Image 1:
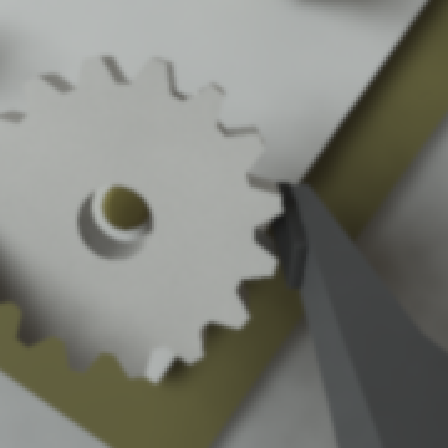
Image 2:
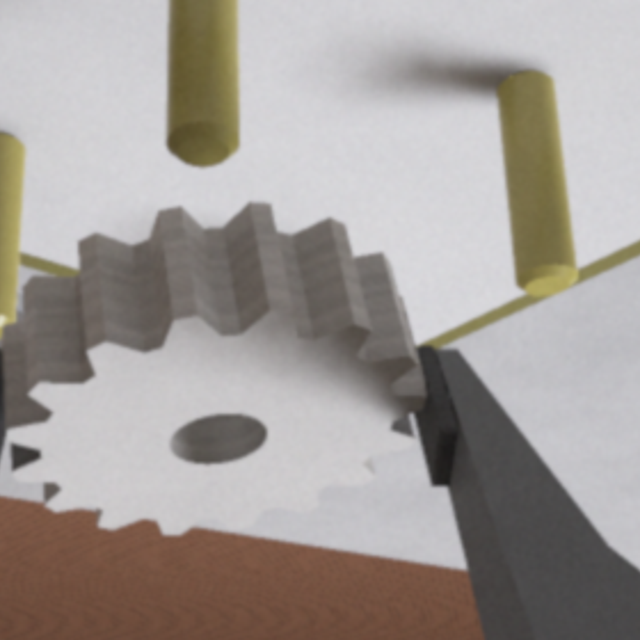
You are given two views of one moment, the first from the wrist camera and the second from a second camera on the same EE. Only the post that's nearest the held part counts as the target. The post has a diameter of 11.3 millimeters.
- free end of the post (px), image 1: [126, 206]
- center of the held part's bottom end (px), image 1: [126, 206]
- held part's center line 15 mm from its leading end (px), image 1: [116, 221]
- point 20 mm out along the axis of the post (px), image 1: [126, 204]
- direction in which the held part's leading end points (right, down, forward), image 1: [0.15, -0.22, 0.96]
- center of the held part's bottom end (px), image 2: [203, 339]
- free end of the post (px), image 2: [203, 152]
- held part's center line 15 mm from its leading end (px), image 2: [217, 430]
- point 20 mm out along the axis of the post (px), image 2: [202, 270]
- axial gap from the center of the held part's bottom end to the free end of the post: 31 mm
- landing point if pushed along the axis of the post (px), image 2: [203, 149]
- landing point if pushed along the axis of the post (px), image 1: [125, 209]
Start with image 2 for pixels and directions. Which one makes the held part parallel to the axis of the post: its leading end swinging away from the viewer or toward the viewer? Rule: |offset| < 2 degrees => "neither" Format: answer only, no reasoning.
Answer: toward
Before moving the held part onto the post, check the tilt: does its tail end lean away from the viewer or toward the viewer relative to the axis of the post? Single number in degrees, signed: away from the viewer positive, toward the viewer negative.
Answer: -11
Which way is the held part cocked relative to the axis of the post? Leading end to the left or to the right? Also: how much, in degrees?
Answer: left, 7 degrees
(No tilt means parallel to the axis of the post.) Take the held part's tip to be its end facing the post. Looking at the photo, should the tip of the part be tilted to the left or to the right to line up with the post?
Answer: To the right.
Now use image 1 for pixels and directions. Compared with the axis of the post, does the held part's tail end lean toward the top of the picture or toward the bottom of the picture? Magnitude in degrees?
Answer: down, 11 degrees
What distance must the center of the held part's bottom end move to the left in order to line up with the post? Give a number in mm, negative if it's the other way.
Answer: 0
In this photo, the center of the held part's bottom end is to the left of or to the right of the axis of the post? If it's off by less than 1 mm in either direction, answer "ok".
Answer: ok
